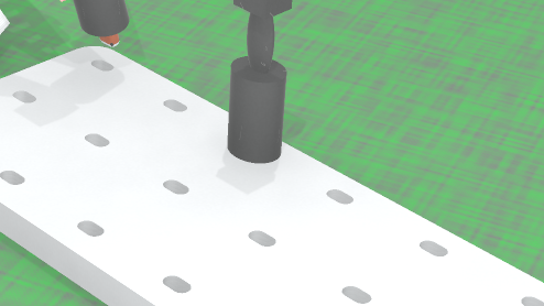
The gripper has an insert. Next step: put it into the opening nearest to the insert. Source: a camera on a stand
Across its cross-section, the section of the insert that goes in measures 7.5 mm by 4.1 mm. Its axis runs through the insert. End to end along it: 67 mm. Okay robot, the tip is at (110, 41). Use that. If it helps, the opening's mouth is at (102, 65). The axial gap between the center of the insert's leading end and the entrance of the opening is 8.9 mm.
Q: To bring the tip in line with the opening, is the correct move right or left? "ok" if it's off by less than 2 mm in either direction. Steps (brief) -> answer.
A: Tip at (110, 41), opening at (102, 65)
Gap along the axis ≈ 8.9 mm
Pushed straight in, it lands at (110, 66)
Its miss has a component of 8.1 px right
Scale that way ≈ 3.11 px/mm
Offset = 8.1 / 3.11 = 2.6 mm
So: left
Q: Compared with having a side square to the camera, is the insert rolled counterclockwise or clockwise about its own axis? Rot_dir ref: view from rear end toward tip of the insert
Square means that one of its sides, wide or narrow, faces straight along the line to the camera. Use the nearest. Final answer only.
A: counterclockwise
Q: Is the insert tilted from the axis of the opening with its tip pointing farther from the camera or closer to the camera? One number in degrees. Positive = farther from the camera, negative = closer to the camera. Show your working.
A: If it were straight, the insert would be seen about 63° from end-on
It's seen about 54° from end-on
Its rear end leans 63 - 54 = 9° closer to the camera, so its tip points farther from the camera
So: 9
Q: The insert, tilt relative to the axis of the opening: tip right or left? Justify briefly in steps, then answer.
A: Tip at (110, 41)
10 mm back along its center line: (103, 16)
If it were straight, that would be at (109, 12)
The difference has a component of 6.7 px left
At about 3.2 px/mm, that's 6.7 / 3.2 = 2.1 mm
Its rear end leans asin(2.1 / 10) = 12° that way, so its tip points right
So: right
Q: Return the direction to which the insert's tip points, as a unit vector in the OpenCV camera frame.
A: [0.15, 0.66, 0.74]
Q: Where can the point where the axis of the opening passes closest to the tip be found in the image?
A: (102, 40)
